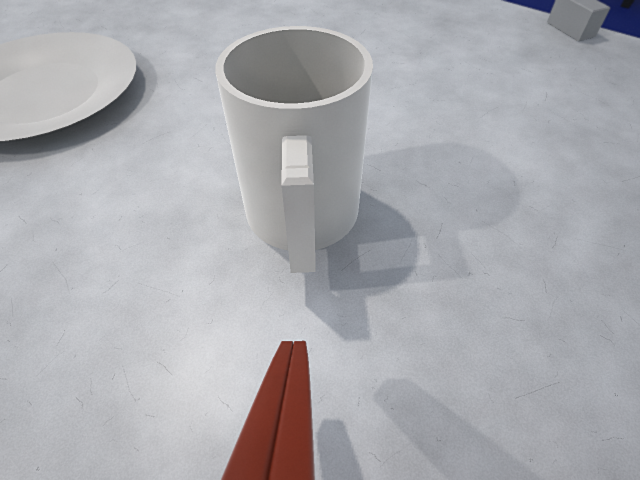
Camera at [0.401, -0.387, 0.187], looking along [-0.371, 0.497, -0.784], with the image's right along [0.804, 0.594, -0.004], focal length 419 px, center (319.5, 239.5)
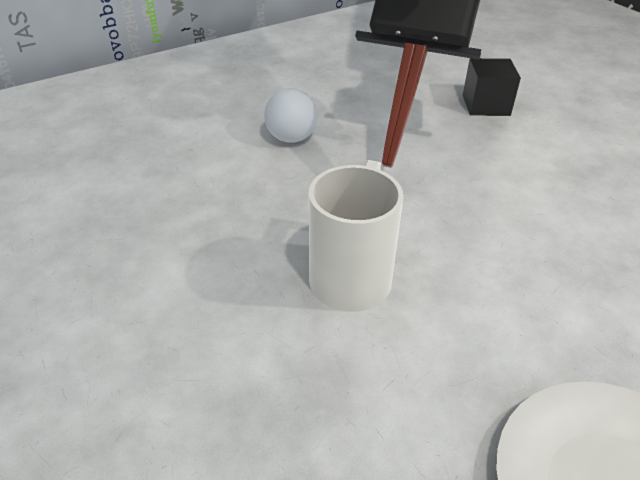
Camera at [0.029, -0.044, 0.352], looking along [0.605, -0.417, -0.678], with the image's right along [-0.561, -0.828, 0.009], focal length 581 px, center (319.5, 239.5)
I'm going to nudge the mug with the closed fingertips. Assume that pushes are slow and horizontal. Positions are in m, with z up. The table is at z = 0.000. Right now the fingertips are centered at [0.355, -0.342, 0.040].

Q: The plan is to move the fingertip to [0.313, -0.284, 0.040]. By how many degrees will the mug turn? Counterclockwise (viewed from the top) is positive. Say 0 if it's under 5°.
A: 0

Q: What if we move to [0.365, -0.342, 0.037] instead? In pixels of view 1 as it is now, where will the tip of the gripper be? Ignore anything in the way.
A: [315, 373]

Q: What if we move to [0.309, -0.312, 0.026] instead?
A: [258, 262]

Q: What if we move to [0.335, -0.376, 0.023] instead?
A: [198, 409]
